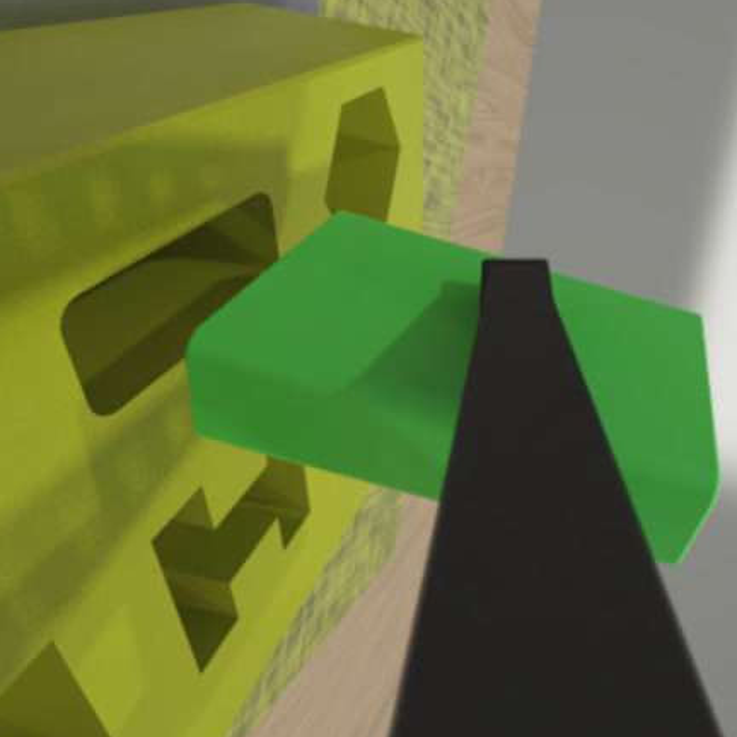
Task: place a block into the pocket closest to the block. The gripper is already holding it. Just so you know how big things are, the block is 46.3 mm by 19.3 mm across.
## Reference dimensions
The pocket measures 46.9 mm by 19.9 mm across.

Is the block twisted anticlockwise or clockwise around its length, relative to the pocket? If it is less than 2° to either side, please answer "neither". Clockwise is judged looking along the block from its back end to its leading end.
neither
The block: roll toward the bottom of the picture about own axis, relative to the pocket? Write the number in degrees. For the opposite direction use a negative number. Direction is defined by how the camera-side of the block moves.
0
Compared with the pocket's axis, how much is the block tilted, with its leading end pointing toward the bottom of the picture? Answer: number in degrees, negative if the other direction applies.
-4
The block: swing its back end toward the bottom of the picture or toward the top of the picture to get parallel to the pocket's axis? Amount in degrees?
up, 4°
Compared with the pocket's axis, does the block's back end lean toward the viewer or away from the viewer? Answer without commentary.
away
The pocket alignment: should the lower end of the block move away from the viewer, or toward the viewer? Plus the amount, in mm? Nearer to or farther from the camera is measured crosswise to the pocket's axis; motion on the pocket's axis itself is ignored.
0 mm
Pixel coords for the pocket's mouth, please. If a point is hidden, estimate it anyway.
[195, 290]
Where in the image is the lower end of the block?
[279, 307]
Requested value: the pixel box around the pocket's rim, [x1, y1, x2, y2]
[51, 185, 282, 428]
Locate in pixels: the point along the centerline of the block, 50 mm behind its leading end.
[572, 390]
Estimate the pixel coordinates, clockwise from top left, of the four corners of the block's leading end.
[182, 339], [341, 207], [338, 288], [195, 441]
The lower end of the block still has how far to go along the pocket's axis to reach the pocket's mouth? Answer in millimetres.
15 mm
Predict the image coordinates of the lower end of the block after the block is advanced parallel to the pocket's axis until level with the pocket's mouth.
[195, 289]
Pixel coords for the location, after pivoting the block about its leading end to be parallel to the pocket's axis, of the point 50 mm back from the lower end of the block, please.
[577, 372]
